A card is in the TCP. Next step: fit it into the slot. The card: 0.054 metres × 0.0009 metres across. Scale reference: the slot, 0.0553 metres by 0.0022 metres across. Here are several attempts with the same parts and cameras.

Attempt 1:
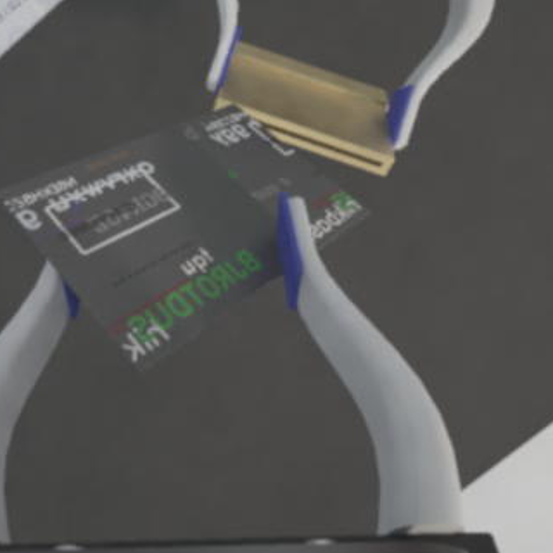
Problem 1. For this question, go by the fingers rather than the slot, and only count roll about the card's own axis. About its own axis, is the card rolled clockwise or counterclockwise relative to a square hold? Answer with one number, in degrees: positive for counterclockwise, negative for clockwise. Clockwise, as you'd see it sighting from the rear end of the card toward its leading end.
-24
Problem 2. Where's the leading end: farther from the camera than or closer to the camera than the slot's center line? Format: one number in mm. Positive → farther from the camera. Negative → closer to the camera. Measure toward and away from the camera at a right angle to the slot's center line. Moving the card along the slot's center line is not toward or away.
-5.5
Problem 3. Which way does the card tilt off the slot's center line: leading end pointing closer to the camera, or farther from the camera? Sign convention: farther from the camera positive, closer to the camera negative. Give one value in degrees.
+9
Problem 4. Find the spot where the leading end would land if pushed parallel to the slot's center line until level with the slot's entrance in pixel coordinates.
[299, 123]

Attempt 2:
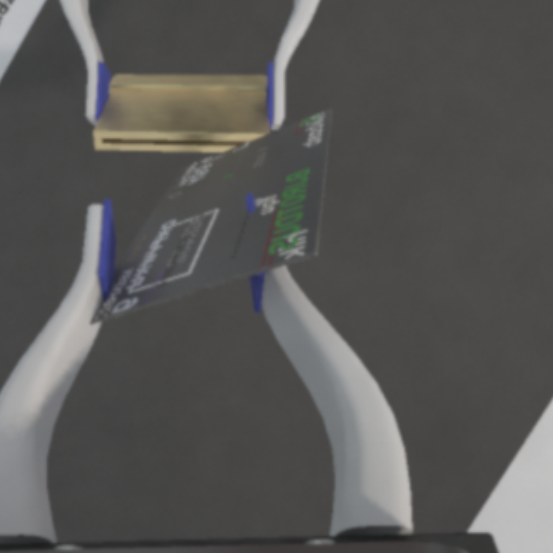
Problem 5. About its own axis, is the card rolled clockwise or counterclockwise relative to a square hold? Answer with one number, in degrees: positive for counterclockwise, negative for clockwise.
+26
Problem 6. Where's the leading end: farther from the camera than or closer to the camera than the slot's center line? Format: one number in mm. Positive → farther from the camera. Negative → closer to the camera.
-7.3
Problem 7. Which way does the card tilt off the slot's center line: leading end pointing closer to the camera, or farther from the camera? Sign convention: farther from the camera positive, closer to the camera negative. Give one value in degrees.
+8
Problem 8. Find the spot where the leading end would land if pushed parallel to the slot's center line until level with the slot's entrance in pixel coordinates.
[252, 128]

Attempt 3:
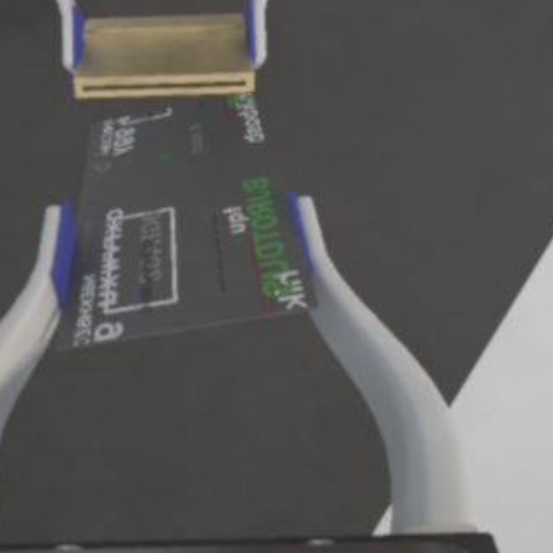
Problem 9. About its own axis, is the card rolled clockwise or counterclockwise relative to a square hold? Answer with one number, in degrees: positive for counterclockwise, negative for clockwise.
+11
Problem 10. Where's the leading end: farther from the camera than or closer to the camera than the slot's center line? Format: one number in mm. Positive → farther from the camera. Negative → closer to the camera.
0.0
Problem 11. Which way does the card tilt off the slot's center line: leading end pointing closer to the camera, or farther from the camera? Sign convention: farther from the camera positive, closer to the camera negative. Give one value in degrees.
0
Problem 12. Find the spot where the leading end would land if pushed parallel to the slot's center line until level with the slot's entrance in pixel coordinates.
[174, 86]

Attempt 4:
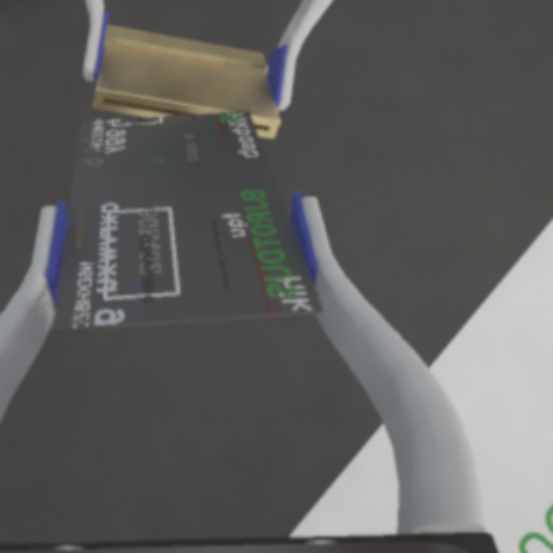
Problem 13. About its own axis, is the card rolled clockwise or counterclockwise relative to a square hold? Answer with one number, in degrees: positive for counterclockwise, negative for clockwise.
0
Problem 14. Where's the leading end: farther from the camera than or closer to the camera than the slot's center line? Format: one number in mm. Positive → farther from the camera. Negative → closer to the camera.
-0.8
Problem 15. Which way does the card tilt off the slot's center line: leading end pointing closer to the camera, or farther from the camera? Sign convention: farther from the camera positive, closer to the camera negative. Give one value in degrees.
+4
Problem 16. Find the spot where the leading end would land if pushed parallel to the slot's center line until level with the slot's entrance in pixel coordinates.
[165, 113]

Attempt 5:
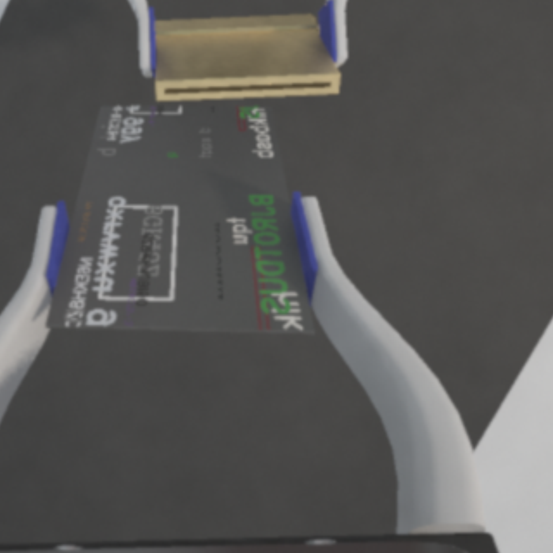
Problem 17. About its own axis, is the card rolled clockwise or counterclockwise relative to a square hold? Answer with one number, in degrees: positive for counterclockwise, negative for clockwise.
-1
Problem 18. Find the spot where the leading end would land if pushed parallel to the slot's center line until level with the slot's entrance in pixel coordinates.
[184, 90]

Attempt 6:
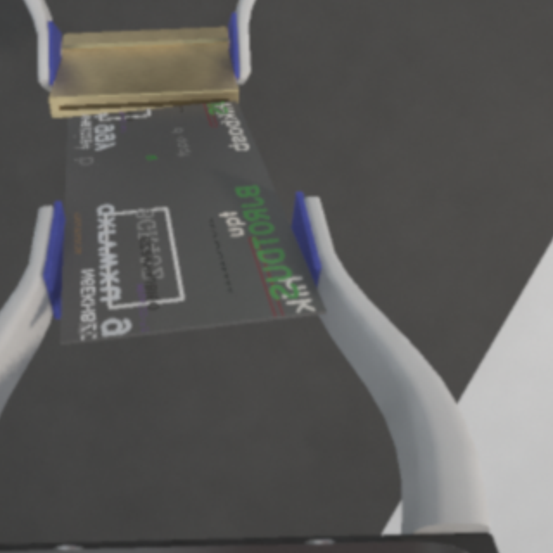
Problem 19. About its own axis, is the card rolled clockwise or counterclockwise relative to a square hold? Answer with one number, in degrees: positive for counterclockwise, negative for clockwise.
0
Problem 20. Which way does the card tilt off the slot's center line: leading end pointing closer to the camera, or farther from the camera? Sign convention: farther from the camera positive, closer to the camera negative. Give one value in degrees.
0
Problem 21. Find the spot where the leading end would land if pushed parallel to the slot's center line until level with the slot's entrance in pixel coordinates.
[153, 104]

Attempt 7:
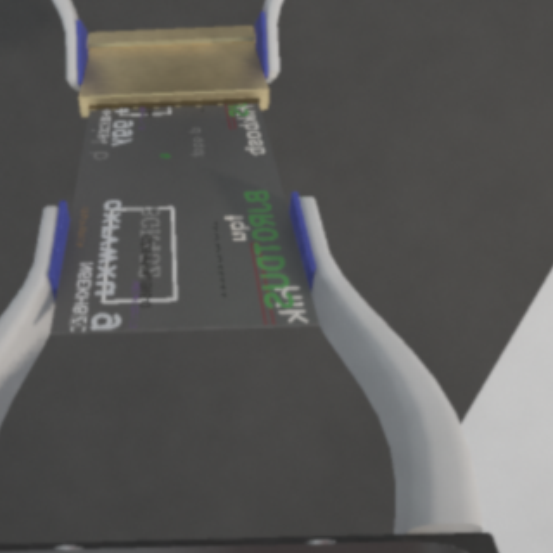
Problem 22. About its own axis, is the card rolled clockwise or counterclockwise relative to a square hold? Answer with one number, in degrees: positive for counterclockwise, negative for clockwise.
0
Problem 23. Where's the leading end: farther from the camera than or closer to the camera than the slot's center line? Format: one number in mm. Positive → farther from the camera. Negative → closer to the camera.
0.0
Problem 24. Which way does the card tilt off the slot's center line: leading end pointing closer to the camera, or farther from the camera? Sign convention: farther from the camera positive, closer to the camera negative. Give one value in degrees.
0
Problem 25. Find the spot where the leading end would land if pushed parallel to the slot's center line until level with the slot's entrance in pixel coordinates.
[173, 103]

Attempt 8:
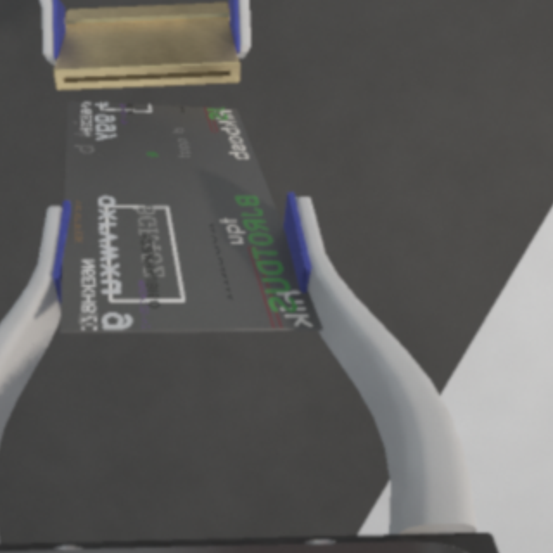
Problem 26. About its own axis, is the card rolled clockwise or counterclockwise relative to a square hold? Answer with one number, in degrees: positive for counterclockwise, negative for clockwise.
-9
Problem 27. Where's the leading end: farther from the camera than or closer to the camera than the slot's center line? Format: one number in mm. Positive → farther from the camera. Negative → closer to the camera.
+4.0
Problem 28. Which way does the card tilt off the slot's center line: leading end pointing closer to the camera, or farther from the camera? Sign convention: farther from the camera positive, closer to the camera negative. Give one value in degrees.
0
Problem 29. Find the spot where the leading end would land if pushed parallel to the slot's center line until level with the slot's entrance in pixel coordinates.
[154, 87]
